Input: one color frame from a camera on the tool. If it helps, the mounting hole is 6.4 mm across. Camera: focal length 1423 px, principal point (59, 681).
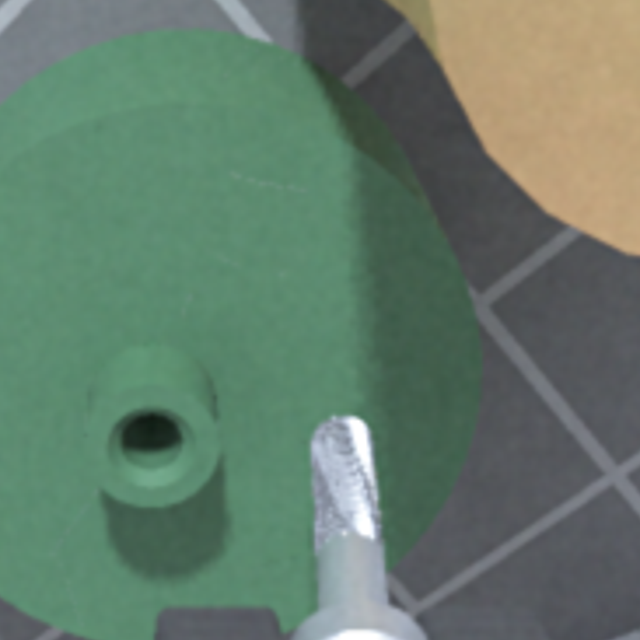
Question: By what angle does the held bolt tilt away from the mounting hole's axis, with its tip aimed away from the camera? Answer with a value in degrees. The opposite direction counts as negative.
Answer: -2
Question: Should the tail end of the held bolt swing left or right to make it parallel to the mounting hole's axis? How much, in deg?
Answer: 4° right
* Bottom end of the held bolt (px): (341, 441)
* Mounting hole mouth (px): (151, 447)
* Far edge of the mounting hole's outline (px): (156, 475)
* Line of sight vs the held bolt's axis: 29°
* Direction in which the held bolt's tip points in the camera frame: [0.12, -0.63, 0.77]
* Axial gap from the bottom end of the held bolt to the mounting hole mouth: 1 mm
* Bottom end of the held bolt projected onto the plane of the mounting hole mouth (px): (339, 435)
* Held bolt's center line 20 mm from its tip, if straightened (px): (365, 543)
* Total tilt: 5°
